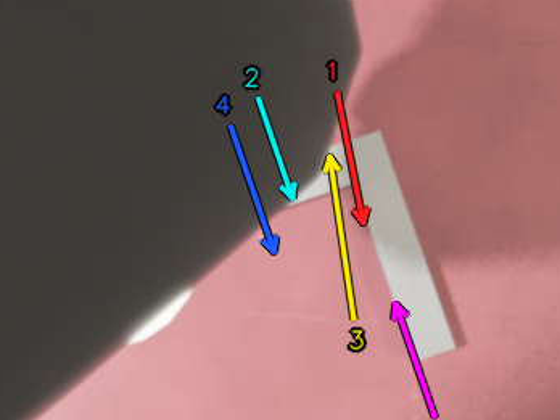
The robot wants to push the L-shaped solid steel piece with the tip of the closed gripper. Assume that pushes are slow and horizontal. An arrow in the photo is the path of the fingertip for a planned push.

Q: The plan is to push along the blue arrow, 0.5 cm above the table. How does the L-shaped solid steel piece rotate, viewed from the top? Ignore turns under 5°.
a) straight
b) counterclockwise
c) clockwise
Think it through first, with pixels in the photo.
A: The push goes from [230, 126] to [274, 251].
In the photo, it goes mostly down.
The center of mass is at [363, 224].
The push's line passes left of the center of mass.
Pushing down, left of the center of mass, turns it counterclockwise.
Answer: b
